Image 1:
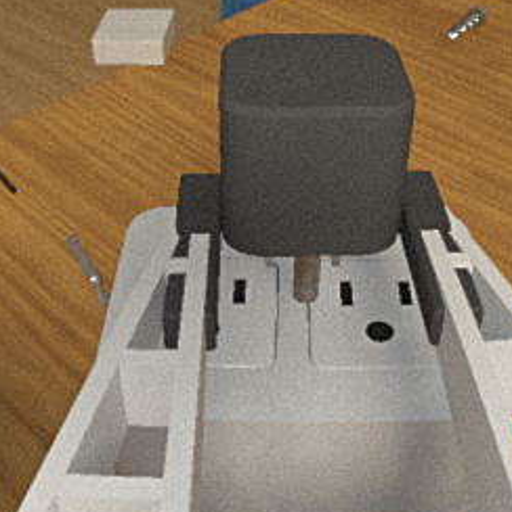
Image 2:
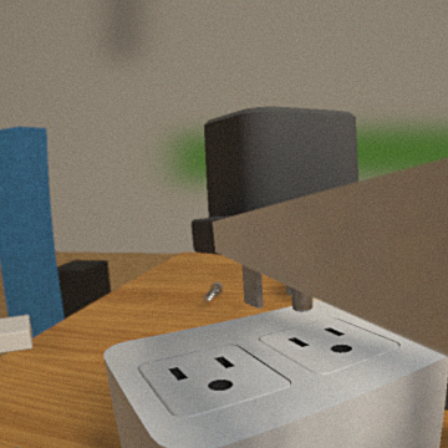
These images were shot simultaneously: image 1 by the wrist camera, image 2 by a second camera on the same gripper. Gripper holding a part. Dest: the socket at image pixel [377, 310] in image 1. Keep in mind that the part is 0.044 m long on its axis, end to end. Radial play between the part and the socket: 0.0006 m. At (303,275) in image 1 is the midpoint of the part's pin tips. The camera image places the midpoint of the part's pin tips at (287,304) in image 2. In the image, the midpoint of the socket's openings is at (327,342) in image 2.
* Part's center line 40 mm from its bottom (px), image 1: (313,91)
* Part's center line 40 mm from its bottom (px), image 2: (279,135)
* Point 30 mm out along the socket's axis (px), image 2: (326,235)
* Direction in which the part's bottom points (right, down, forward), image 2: [0.05, 0.99, 0.10]
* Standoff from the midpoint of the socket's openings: 15.6 mm
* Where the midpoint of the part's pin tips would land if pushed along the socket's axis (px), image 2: (289,364)
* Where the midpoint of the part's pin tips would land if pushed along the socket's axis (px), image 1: (300,329)
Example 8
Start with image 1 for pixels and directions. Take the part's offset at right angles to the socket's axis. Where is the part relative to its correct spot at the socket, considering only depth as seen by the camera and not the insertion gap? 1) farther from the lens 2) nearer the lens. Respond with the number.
2
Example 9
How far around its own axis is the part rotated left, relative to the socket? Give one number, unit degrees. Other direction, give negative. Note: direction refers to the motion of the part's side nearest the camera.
-3
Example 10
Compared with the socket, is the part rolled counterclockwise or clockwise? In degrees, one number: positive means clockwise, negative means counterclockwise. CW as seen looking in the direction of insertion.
-3
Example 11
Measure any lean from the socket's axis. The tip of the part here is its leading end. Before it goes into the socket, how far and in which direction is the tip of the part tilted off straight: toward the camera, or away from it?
2° toward the camera
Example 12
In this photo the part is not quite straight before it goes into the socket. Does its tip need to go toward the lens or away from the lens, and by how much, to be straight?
Away from the lens, 2°
